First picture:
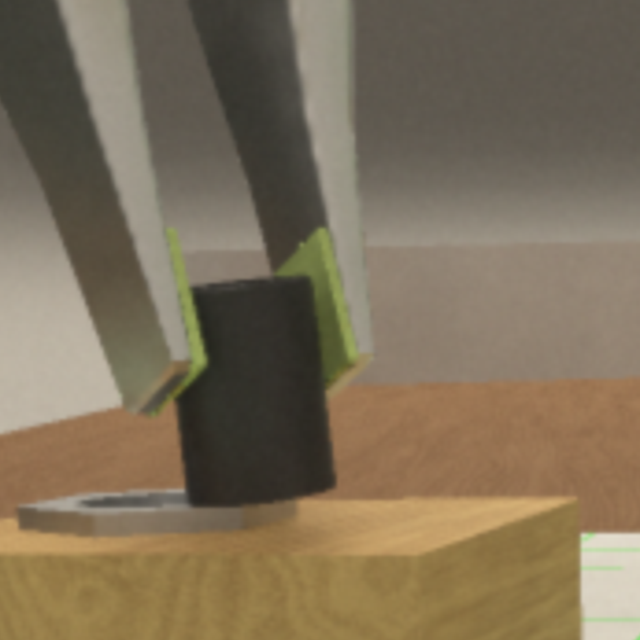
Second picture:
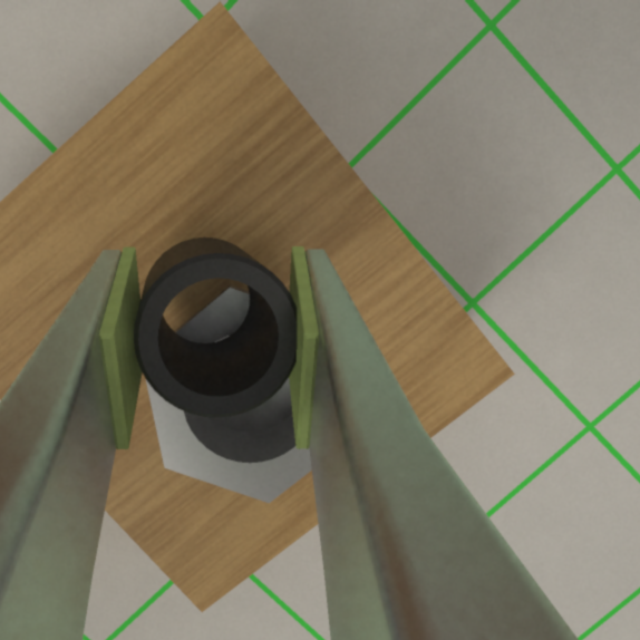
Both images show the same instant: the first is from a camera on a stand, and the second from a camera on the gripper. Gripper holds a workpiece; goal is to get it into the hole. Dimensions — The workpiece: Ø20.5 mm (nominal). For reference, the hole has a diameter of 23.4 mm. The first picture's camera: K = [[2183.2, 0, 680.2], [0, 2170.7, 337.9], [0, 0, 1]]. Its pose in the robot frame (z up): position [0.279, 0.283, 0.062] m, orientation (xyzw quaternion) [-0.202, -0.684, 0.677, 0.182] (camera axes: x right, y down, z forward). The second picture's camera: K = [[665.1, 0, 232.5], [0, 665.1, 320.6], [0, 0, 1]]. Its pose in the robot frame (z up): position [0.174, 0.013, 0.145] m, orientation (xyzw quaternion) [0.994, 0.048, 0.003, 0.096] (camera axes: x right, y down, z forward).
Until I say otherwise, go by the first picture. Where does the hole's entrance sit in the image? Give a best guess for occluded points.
(160, 499)
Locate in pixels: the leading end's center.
(262, 494)
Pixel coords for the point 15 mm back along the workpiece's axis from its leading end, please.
(249, 387)
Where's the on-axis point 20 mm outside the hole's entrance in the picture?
(156, 360)
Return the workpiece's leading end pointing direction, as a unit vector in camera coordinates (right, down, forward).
[0.10, 0.99, 0.08]
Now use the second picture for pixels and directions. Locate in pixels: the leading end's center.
(205, 299)
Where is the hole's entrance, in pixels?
(250, 398)
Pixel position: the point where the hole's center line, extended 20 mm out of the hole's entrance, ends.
(253, 442)
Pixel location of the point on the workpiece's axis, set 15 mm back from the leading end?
(211, 316)
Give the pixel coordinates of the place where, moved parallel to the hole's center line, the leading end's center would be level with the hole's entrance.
(205, 298)
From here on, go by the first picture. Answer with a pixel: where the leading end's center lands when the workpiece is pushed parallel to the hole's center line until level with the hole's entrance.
(262, 502)
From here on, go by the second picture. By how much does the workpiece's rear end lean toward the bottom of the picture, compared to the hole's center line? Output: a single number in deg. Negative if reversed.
0
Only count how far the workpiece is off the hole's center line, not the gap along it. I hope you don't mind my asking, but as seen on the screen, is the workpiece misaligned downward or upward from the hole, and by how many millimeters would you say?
Upward, 17.4 mm
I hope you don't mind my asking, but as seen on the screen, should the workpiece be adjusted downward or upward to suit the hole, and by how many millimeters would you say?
Downward, 17.4 mm
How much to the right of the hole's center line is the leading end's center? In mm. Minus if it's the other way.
-7.5
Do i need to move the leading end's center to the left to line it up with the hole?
No
